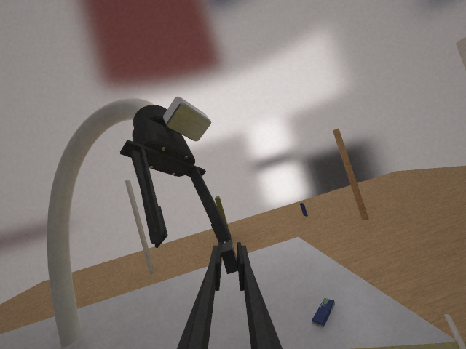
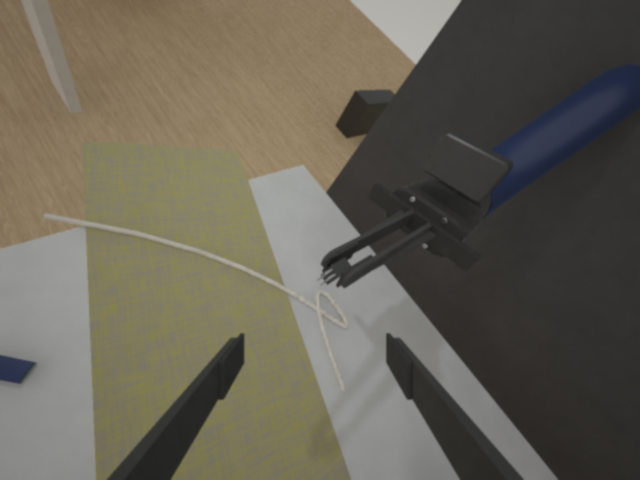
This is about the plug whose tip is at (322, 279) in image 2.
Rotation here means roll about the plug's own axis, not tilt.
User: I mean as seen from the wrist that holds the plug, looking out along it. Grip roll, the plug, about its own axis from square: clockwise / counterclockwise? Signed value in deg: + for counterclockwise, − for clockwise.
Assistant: 16
